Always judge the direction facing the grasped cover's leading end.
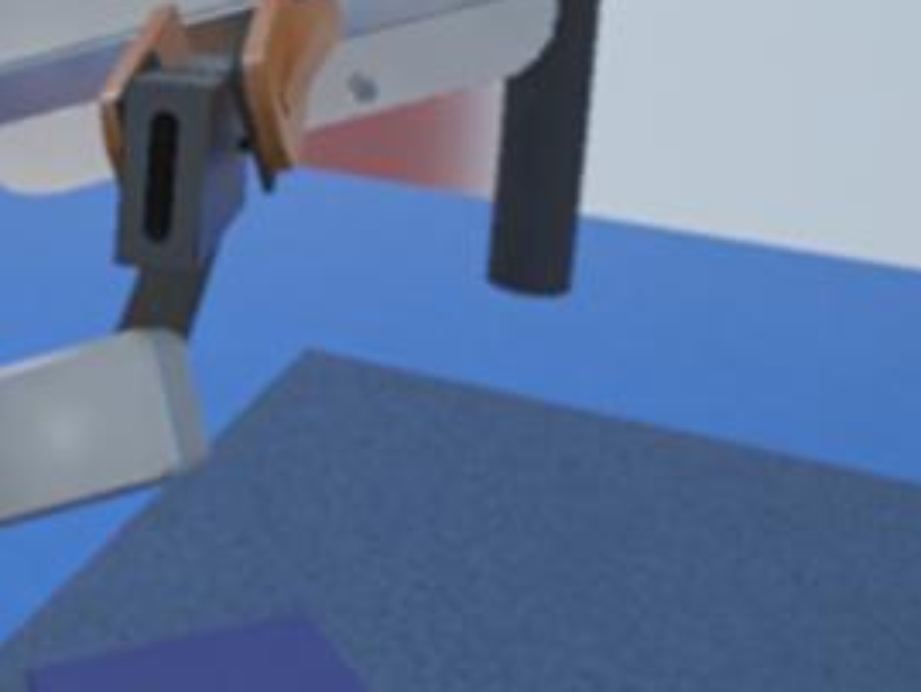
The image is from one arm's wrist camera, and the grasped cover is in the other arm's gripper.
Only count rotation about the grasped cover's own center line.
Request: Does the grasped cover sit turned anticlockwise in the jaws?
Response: no

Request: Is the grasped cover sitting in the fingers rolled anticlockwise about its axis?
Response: no
